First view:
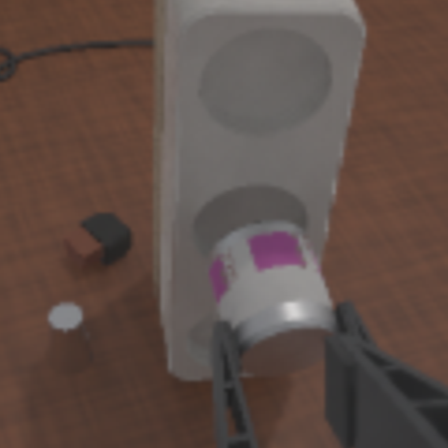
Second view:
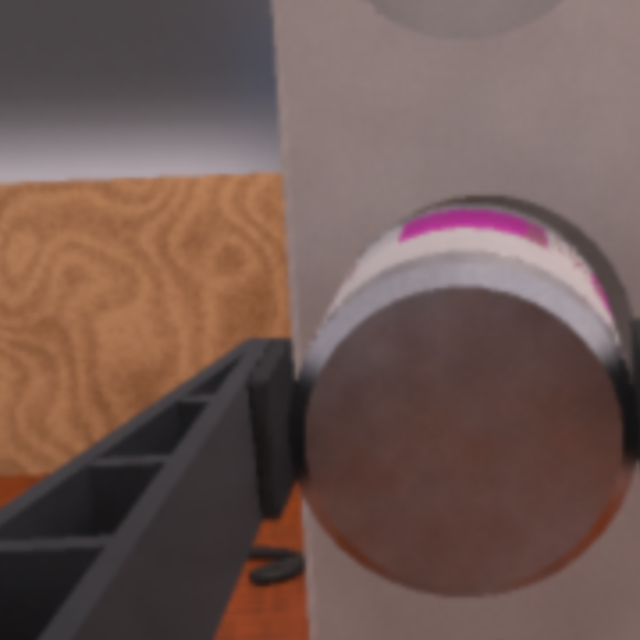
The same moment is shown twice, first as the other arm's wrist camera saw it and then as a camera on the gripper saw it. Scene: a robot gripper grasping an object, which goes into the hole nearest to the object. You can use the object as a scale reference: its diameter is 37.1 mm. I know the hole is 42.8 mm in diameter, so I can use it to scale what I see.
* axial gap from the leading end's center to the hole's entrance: 12.5 mm
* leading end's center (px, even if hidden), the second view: [472, 340]
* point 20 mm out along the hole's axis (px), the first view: [259, 268]
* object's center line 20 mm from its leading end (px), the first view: [271, 296]
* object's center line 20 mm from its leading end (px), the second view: [468, 382]
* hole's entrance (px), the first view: [250, 228]
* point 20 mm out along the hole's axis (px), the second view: [464, 362]
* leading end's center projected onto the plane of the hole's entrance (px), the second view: [484, 331]
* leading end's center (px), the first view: [256, 249]
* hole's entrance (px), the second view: [484, 346]

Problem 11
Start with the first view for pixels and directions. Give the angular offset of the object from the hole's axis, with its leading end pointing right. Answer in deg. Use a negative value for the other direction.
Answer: -4

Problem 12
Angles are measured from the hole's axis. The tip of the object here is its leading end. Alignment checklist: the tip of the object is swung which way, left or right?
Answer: left
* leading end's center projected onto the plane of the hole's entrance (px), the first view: [251, 224]

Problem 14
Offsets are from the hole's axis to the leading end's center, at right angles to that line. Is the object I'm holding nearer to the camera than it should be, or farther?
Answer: It's nearer than it should be.

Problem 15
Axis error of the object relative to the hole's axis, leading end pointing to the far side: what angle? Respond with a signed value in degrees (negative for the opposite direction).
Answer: -11

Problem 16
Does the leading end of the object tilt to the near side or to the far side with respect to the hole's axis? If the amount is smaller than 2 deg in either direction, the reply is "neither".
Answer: near side

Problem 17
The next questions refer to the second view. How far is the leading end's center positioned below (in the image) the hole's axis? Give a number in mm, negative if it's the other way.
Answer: -2.2
